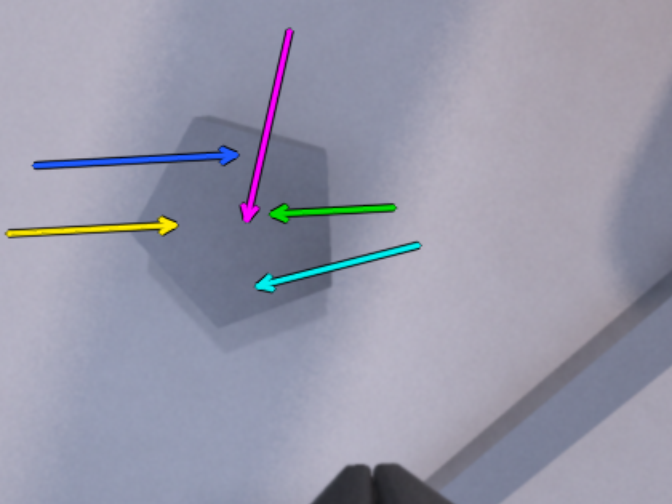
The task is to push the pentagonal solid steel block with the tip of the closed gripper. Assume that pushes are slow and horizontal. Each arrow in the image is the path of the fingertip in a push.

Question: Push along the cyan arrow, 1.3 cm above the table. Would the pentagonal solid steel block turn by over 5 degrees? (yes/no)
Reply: yes
